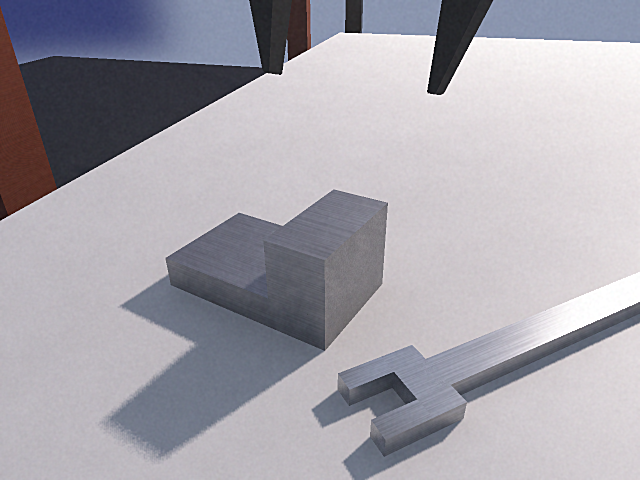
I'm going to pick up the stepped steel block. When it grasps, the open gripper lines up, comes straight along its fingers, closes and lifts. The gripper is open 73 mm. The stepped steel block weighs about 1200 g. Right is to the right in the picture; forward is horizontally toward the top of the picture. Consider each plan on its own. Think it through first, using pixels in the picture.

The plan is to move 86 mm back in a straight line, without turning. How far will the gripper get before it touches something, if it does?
Path of the gripper's tip: (347, 83) to (361, 158)
Height above the table: 107 mm to 107 mm
Nothing is in the way.
Answer: All the way

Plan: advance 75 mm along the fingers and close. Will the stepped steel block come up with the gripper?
Open fingertips: (261, 231) and (397, 273)
Their height above the table: 34 mm
Way in: clear.
The fingers overlap it by 16 mm from their tips.
Width at the pads: 30 mm
Once gripped, the pads press on it head-on.
Weight: about 1200 g
Center of mass: (293, 263)
The pads can hold that.
Answer: Yes.

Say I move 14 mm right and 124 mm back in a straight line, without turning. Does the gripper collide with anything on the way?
Path of the gripper's tip: (347, 83) to (448, 227)
Height above the table: 107 mm to 107 mm
Nothing is in the way.
Answer: No.

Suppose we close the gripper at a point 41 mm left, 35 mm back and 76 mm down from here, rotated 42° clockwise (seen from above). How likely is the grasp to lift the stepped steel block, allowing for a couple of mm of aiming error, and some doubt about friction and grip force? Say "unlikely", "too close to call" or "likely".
Open fingertips: (239, 240) and (270, 335)
Their height above the table: 31 mm
Way in: clear.
The fingers overlap it by 20 mm from their tips.
They meet a corner or a slope.
That's too steep for friction to hold.
Answer: unlikely
